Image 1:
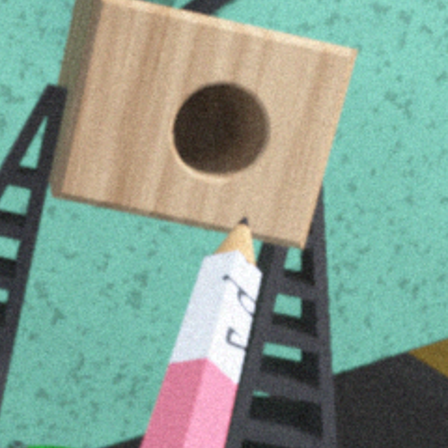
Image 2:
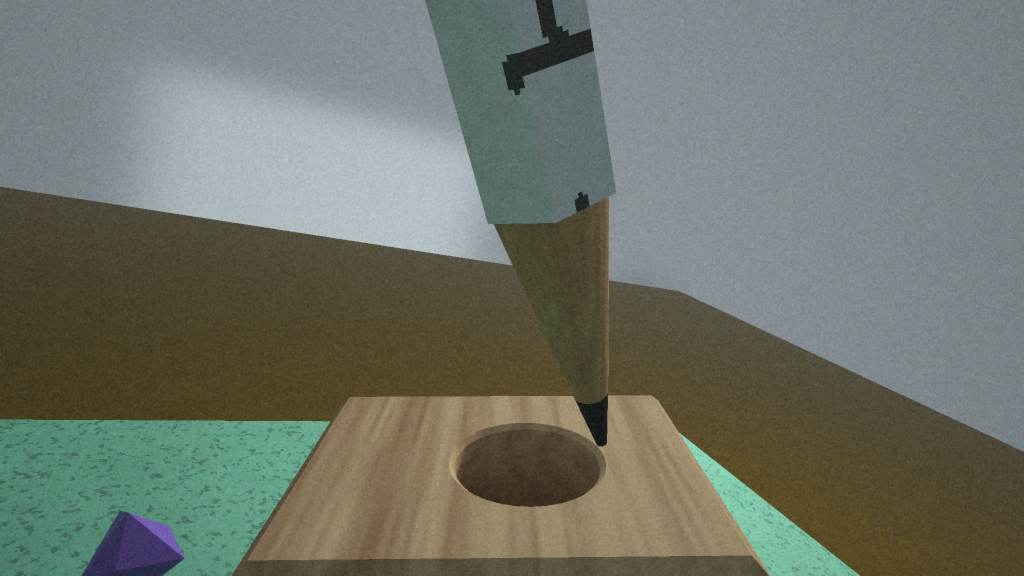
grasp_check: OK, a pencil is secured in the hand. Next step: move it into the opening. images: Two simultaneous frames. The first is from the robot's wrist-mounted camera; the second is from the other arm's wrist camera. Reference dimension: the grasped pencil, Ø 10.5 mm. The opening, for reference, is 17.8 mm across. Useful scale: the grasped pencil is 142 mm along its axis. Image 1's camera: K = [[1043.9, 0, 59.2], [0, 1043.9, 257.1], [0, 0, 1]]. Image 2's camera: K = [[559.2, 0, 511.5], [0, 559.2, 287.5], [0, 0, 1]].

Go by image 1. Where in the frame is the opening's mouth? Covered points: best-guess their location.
(219, 132)
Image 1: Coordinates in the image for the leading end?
(244, 219)
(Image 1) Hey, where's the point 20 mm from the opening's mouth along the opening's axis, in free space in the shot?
(241, 145)
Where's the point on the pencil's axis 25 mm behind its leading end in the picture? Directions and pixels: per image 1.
(228, 278)
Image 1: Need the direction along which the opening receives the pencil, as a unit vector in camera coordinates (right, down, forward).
[-0.03, -0.23, 0.97]
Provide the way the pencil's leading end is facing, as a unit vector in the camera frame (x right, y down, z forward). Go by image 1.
[0.26, -0.41, 0.87]
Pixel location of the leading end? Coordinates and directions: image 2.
(601, 442)
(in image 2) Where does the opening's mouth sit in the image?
(527, 459)
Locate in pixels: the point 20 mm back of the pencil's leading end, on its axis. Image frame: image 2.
(561, 258)
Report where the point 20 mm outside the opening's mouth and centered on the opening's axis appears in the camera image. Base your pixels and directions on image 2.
(528, 301)
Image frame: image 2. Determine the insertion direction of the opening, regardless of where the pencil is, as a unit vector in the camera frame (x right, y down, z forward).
[0.00, 0.97, 0.23]
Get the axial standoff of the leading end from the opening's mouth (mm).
9.7
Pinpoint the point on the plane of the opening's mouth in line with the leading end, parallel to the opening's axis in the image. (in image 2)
(597, 531)
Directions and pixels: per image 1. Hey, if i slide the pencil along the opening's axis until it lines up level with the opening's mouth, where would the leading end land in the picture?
(234, 209)
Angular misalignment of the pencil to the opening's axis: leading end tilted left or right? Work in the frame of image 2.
right
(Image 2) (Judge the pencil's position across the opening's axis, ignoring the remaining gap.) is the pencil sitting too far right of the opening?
yes
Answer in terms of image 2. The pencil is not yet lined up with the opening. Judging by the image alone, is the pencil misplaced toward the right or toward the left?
Toward the right
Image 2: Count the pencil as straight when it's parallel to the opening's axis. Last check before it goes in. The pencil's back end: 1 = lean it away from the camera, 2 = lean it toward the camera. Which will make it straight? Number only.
1
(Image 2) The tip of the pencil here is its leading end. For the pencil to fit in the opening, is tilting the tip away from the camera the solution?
No
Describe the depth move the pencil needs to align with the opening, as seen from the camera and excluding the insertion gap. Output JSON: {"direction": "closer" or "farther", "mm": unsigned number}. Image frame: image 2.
{"direction": "farther", "mm": 12.8}
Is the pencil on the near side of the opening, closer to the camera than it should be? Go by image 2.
Yes
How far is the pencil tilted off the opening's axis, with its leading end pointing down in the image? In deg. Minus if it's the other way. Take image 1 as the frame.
-11.7
